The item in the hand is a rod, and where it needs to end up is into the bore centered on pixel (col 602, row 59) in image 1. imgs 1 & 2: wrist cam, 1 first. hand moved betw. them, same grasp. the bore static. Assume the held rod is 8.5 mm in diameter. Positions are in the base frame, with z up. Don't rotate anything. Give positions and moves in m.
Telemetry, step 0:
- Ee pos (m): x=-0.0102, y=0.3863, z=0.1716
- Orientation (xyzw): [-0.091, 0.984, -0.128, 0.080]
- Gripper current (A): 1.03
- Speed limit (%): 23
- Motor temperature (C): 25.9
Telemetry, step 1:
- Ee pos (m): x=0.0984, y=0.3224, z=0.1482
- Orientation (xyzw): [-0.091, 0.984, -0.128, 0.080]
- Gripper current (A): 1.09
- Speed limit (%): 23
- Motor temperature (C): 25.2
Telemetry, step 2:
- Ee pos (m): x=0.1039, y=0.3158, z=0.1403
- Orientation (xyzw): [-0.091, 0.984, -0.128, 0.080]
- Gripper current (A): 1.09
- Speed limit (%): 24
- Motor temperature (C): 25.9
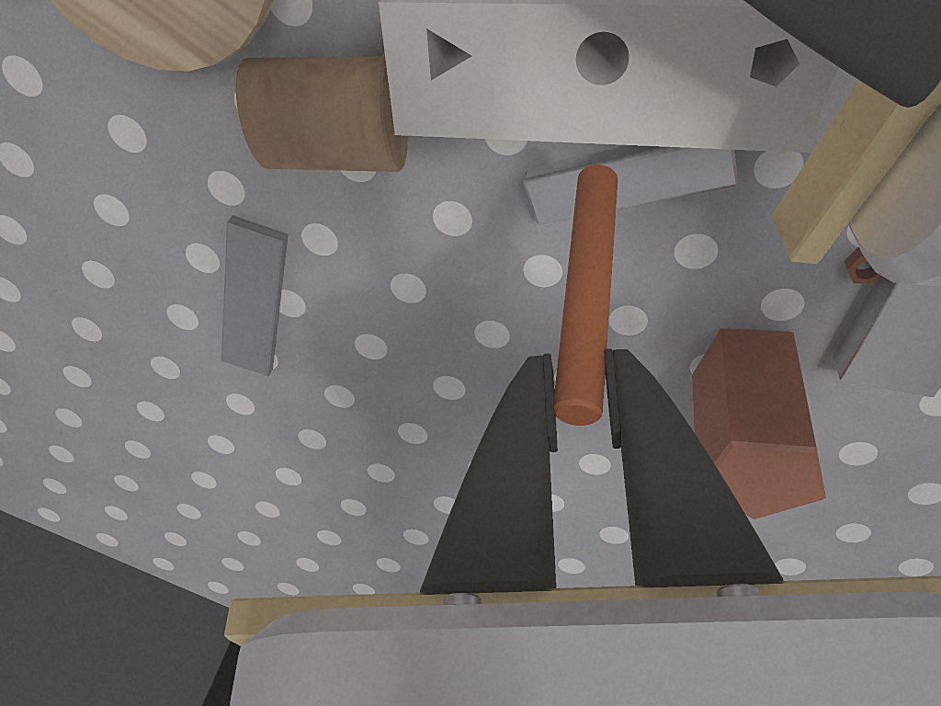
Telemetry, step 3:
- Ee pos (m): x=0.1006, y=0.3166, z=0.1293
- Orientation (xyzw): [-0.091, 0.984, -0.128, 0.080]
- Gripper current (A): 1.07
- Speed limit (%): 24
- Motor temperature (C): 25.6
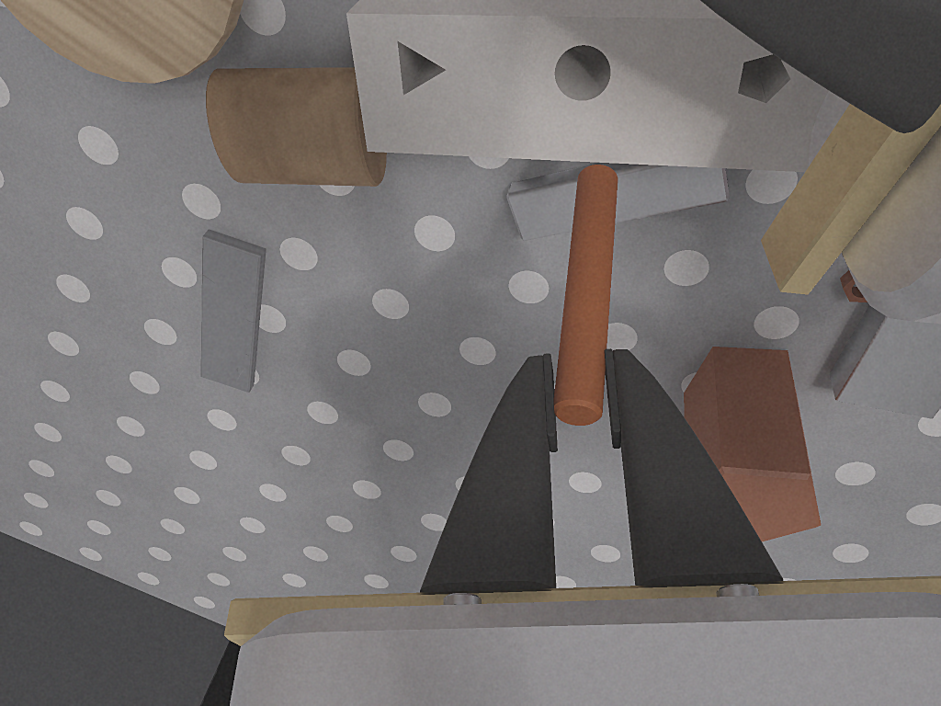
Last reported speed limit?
24%
